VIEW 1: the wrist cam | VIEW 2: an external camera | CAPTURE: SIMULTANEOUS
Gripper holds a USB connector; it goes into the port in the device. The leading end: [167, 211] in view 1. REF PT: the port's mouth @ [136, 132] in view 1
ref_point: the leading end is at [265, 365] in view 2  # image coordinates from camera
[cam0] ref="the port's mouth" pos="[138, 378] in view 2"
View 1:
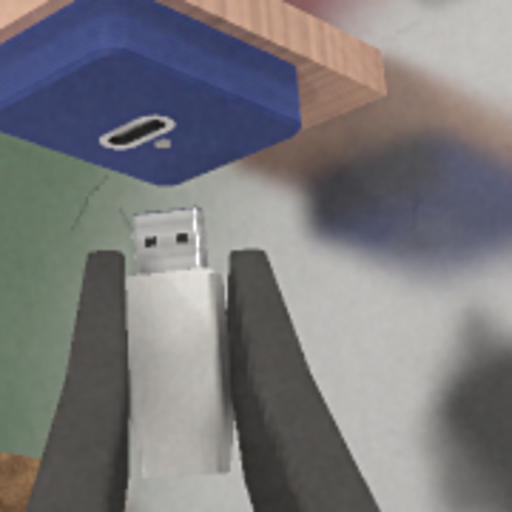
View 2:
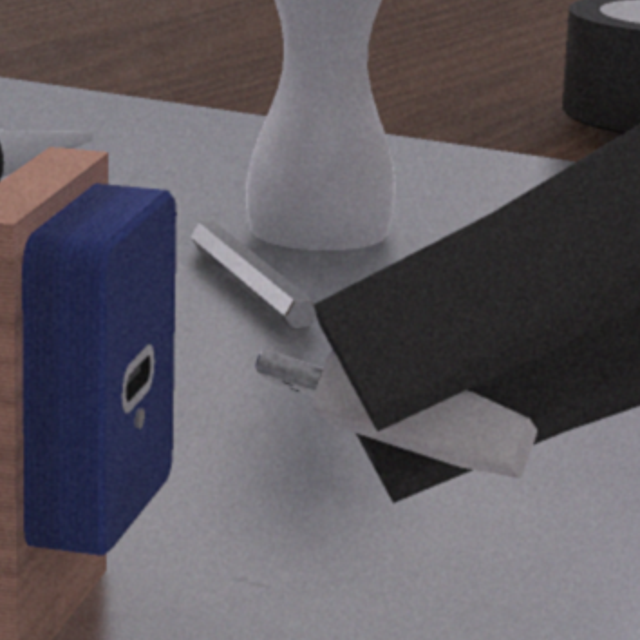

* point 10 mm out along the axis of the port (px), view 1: [138, 211]
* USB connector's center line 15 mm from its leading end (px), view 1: [178, 350]
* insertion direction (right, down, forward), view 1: [-0.01, -0.86, 0.51]
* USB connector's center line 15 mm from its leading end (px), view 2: [403, 410]
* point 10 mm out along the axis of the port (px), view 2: [233, 389]
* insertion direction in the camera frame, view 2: [-0.96, -0.11, 0.25]
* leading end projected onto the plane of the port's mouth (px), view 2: [154, 353]
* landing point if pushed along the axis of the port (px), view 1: [163, 115]
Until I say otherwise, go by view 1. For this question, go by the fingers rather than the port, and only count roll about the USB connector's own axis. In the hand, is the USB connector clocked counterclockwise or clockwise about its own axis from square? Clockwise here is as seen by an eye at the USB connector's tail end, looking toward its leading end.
counterclockwise
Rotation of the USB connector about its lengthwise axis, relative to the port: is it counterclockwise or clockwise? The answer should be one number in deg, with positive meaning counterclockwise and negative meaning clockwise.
-29
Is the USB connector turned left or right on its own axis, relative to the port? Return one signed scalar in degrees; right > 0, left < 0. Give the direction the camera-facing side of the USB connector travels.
+29
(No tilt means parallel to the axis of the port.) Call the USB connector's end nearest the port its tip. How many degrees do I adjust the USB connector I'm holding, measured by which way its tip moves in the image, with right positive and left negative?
3°
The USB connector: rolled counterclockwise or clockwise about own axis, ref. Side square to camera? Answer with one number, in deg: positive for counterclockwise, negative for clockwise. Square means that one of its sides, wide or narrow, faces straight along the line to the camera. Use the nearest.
+16
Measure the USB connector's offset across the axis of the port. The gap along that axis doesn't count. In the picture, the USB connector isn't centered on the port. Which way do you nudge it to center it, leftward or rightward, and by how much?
Leftward, 3.2 mm
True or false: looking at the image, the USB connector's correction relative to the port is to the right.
False
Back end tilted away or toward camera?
away
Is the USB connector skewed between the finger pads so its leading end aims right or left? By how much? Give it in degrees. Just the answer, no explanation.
3° left
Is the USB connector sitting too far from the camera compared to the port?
No
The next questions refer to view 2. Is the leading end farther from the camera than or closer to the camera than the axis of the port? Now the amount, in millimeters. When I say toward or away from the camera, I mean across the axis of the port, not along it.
4.9 mm farther
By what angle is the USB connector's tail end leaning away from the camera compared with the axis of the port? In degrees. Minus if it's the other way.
-3
